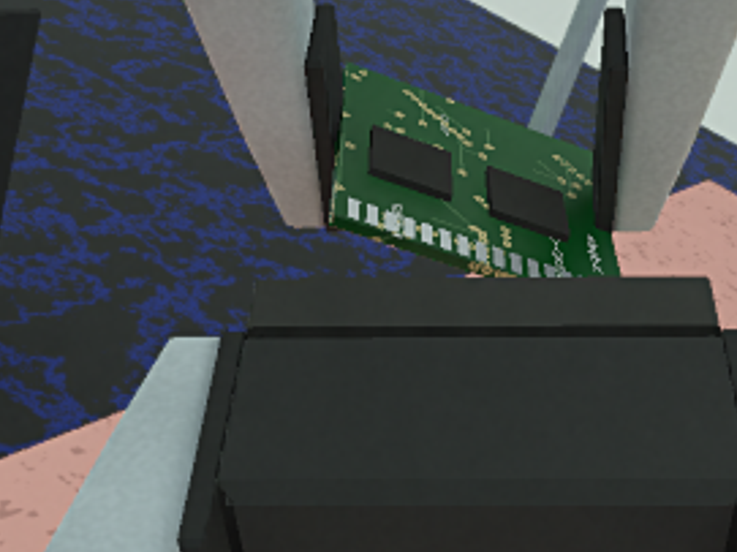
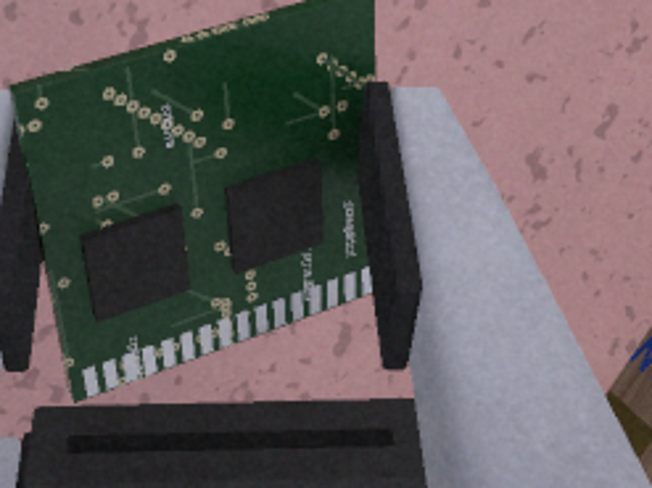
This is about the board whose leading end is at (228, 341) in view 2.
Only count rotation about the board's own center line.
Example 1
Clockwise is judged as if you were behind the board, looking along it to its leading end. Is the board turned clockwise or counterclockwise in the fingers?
Counterclockwise
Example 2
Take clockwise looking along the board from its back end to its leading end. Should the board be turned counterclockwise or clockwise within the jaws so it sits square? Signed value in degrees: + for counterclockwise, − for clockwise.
-23
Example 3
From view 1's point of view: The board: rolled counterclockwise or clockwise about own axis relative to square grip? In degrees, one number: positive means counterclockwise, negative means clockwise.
-23
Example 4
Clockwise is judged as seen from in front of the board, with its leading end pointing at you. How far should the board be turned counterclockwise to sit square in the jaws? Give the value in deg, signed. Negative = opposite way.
23
